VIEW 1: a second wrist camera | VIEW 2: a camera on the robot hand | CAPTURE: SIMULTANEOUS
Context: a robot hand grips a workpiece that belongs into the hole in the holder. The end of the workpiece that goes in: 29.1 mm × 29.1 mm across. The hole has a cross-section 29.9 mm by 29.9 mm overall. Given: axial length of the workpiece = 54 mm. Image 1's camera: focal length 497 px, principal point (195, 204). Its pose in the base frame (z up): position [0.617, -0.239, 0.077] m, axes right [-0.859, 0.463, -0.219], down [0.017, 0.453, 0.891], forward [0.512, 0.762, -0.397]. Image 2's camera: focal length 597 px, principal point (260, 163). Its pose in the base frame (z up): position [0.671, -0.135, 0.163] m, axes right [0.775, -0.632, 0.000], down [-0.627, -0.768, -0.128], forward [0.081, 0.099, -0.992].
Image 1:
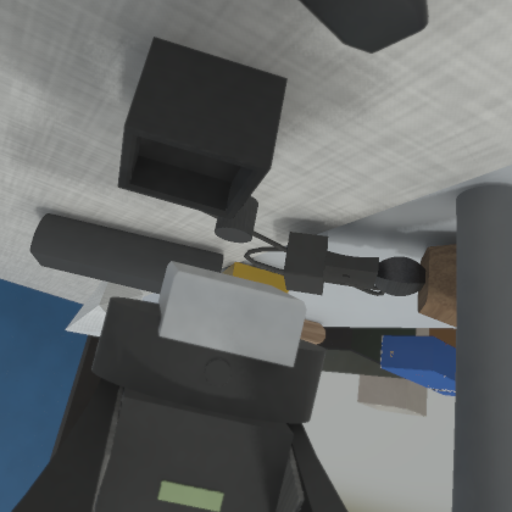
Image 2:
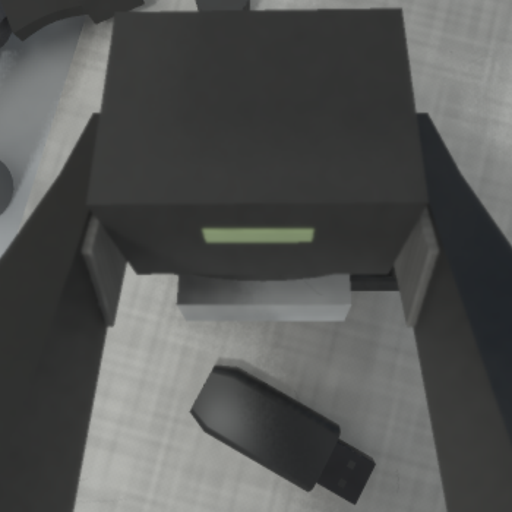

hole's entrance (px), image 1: (185, 180)
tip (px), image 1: (230, 279)
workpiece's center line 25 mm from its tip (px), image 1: (205, 382)
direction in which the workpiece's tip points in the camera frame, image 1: [0.24, -0.97, 0.06]
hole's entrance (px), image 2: (330, 214)
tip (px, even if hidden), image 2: (265, 248)
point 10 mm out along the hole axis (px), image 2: (335, 212)
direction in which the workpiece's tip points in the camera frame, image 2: [0.03, 0.46, 0.89]
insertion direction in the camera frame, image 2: [0.00, 0.13, 0.99]
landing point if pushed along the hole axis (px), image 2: (264, 247)
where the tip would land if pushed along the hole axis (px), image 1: (249, 184)
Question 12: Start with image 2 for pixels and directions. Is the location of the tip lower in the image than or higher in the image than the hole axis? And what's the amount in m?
lower, 0.008 m
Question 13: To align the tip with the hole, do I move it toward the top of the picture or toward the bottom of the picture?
up
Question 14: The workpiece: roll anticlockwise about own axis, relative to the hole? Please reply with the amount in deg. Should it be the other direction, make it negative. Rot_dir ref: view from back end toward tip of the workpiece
0
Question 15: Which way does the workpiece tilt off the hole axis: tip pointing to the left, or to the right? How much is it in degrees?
right, 1°
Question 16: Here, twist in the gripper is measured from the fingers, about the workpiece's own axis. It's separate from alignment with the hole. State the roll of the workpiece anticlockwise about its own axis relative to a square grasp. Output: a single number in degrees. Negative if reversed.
0
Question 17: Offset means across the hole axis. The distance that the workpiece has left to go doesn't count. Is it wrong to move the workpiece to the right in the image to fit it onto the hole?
No
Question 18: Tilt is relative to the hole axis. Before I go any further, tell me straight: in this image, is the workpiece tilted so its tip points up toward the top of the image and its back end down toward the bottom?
No
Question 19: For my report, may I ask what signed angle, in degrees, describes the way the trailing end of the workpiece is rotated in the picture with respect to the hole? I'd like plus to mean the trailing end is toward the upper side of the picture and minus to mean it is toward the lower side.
+20°
